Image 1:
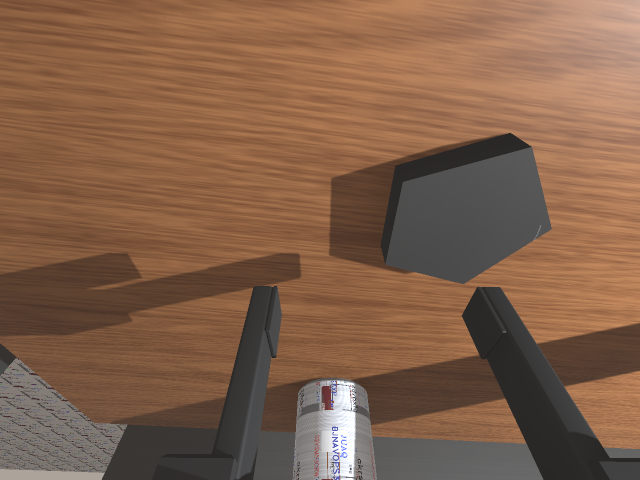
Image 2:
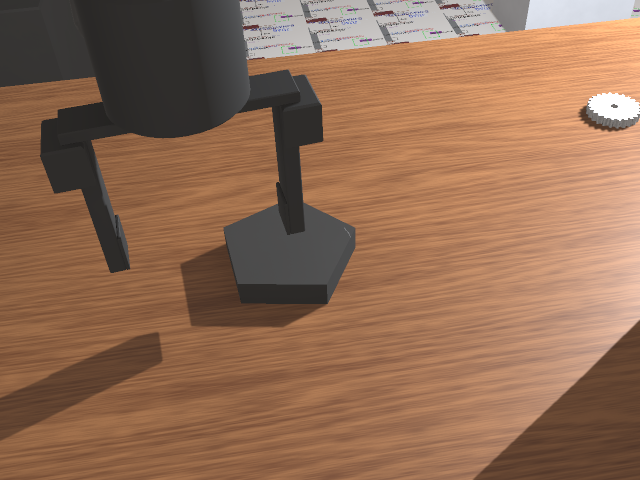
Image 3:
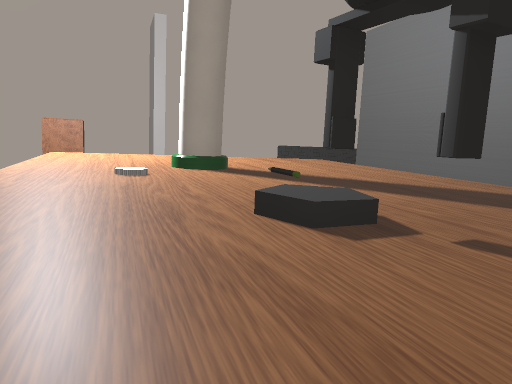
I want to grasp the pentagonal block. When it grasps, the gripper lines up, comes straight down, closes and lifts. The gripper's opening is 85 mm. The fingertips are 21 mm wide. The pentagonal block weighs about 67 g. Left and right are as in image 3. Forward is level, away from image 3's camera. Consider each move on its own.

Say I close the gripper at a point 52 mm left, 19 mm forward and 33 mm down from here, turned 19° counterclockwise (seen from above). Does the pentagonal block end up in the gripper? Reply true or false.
true

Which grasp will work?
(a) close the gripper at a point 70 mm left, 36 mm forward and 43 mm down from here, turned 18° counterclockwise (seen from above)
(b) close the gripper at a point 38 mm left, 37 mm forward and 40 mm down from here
(b)

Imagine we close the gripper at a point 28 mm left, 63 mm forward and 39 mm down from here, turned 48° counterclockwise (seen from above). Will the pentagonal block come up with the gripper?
Yes

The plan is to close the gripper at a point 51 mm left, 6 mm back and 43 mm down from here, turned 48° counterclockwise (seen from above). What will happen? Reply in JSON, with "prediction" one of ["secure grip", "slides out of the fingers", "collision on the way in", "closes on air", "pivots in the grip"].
{"prediction": "slides out of the fingers"}

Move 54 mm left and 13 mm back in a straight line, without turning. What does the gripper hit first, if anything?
Nothing

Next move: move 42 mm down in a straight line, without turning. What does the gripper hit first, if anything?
The pentagonal block
